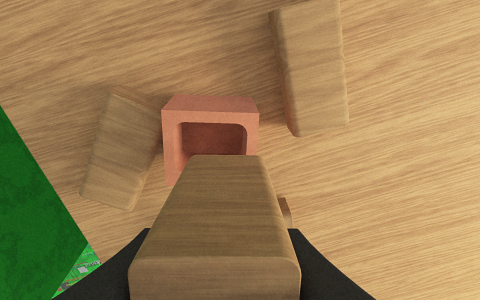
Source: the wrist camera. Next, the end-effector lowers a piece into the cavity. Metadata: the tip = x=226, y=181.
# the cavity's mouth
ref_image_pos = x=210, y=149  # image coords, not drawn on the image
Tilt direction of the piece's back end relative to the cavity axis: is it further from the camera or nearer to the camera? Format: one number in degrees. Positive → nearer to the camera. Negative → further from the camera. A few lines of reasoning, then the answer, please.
If it were straight, the piece would be seen about 29° from end-on
It's seen about 22° from end-on
Its back end leans 29 - 22 = 7° nearer to the camera, so its tip points further from the camera
Answer: +7
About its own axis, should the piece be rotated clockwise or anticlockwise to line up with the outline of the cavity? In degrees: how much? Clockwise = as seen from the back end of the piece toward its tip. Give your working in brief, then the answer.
Across its tip, its midline runs from x=189, y=181 to x=263, y=181
Matched to the cavity, that would run from x=189, y=179 to x=263, y=182
So it's rolled about 2° anticlockwise
Answer: 2° clockwise
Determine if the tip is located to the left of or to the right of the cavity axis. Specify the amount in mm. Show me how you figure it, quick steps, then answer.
Tip at x=226, y=181, cavity at x=210, y=149
Gap along the axis ≈ 30.8 mm
Pushed straight in, it lands at x=226, y=159
Its miss has a component of 16.1 px to the right
Scale that way ≈ 1.51 px/mm
Offset = 16.1 / 1.51 = 10.7 mm
Answer: 10.7 mm right
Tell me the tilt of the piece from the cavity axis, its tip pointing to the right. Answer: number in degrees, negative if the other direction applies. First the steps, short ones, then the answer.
Tip at x=226, y=181
50 mm back along its center line: x=222, y=229
If it were straight, that would be at x=227, y=242
The difference has a component of 6.1 px to the left
At about 2.56 px/mm, that's 6.1 / 2.56 = 2.4 mm
Its back end leans asin(2.4 / 50) = 3° that way, so its tip points to the right
Answer: +3
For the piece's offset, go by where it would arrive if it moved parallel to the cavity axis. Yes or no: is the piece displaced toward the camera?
No
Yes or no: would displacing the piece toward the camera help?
Yes
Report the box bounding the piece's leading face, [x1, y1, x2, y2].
[188, 155, 264, 205]
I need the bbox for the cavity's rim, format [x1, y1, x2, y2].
[172, 121, 248, 174]
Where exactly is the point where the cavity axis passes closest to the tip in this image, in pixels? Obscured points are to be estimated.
x=207, y=169
